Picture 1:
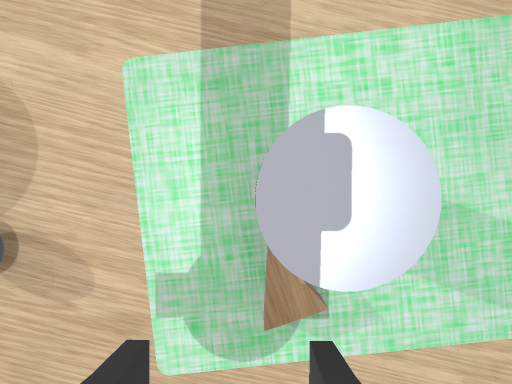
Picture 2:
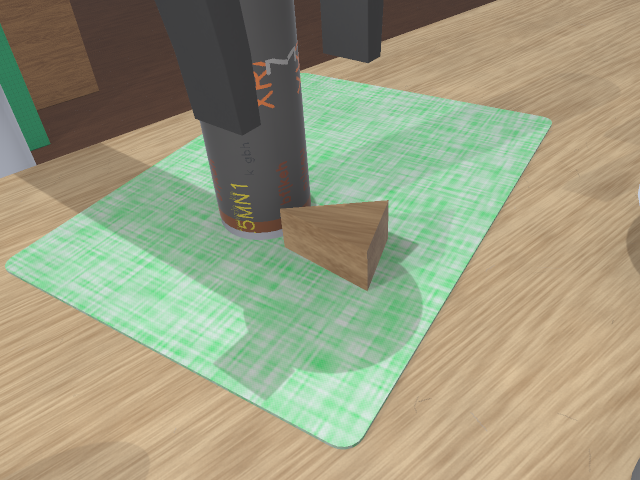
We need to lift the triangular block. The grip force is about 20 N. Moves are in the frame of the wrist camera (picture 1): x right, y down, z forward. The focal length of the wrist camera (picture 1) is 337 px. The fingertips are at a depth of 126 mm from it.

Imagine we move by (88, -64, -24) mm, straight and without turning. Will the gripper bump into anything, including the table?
Yes

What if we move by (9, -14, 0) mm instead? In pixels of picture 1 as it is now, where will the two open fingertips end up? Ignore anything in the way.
(172, 331) and (332, 332)

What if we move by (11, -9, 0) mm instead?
(177, 345) and (337, 346)

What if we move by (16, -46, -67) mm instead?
(119, 311) and (462, 313)
